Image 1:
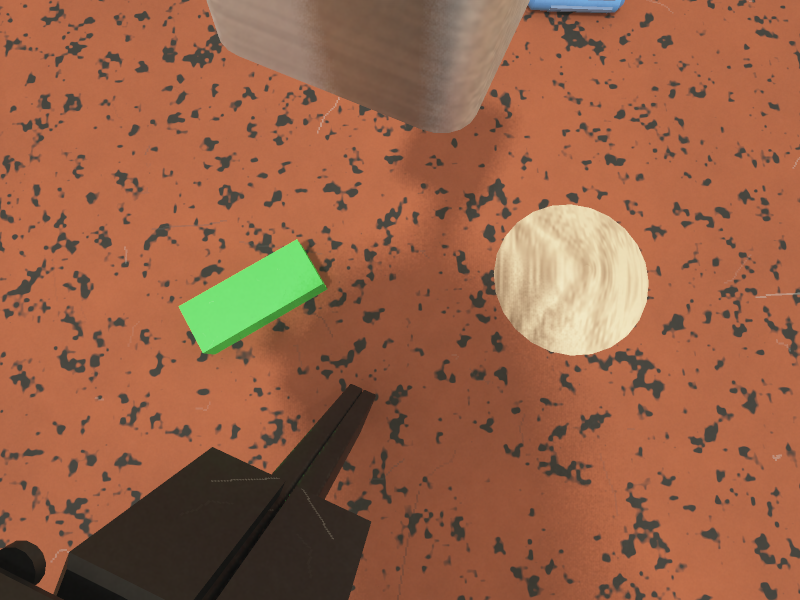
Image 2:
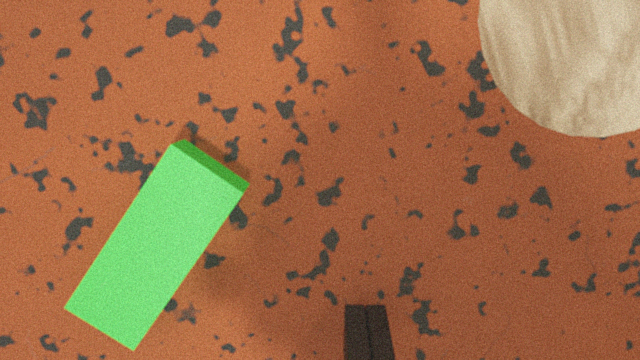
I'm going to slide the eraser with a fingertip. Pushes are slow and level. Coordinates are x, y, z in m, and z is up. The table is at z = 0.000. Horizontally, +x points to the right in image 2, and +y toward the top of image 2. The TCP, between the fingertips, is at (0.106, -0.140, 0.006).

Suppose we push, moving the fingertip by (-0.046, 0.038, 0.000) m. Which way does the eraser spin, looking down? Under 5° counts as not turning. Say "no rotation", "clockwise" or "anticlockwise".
anticlockwise

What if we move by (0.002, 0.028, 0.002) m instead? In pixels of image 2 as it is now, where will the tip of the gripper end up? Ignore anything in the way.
(374, 226)

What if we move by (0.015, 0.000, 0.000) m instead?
(419, 326)

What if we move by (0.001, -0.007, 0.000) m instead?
(365, 351)
